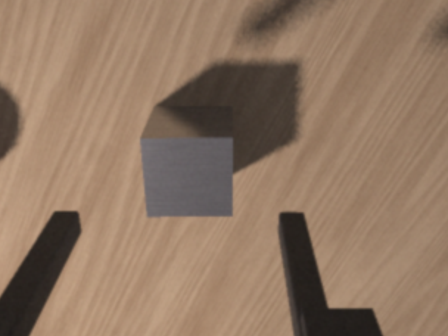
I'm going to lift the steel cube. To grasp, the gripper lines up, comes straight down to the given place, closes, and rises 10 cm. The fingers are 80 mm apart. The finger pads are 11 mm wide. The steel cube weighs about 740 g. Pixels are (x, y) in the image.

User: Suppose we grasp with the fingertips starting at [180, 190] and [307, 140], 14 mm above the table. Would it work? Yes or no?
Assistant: No
